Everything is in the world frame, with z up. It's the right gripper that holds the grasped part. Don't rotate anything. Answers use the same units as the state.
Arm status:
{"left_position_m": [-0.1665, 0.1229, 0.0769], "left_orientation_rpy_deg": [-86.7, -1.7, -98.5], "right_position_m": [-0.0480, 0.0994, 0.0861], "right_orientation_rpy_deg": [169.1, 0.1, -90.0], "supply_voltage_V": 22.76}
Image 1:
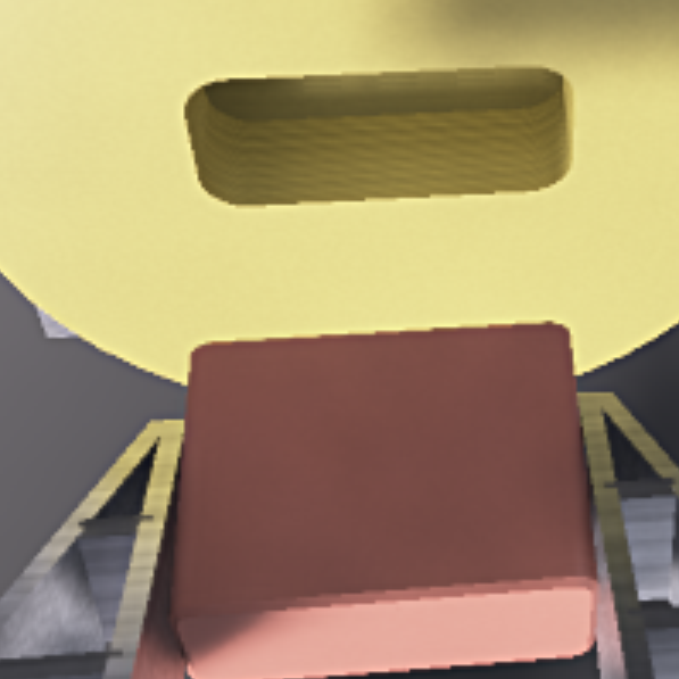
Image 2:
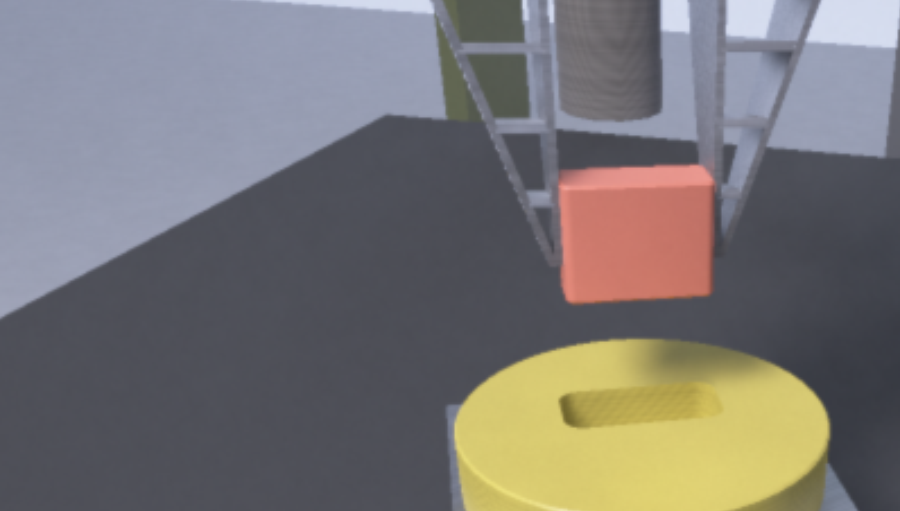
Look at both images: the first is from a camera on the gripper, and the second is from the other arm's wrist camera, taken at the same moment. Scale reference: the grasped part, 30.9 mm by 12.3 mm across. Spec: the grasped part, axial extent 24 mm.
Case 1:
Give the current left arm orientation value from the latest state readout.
[-86.7, -1.7, -98.5]
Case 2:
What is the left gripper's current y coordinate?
0.1229
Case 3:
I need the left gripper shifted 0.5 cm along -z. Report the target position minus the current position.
[0.0000, 0.0000, -0.0050]
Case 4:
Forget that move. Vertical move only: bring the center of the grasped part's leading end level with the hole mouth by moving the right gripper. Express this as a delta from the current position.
[0.0000, 0.0000, -0.0272]
